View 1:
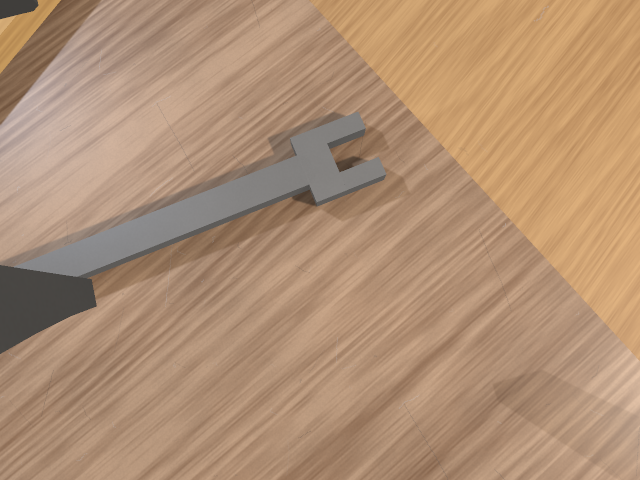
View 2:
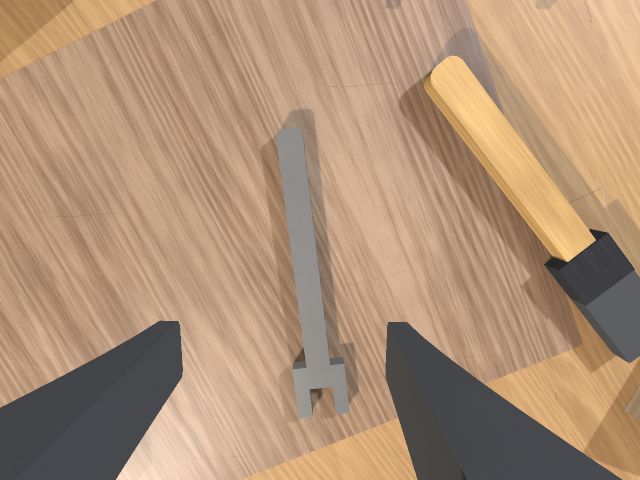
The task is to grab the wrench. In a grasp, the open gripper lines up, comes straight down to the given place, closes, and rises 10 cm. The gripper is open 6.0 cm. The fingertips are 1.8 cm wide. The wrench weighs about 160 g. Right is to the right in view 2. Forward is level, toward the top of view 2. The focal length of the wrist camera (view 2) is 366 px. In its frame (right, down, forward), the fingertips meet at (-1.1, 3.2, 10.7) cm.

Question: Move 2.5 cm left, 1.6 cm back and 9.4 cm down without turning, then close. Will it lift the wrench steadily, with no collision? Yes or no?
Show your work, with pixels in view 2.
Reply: Open fingertips: (201, 294) and (309, 294)
Their height above the table: 0.5 cm
Way in: a finger hits the wrench at (317, 283).
Answer: No

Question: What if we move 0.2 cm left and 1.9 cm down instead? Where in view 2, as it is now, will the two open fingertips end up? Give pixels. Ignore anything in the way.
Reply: (195, 321) and (369, 322)

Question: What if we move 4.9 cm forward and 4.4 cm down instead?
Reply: (215, 177) and (369, 178)

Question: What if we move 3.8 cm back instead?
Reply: (189, 460) and (382, 461)

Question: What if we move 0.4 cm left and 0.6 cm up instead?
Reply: (158, 358) and (376, 359)

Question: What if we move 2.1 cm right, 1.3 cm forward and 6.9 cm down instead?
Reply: (277, 254) and (404, 255)

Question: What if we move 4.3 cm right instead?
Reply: (328, 347) and (532, 348)

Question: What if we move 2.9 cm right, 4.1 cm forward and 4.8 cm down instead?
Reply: (291, 196) and (441, 197)
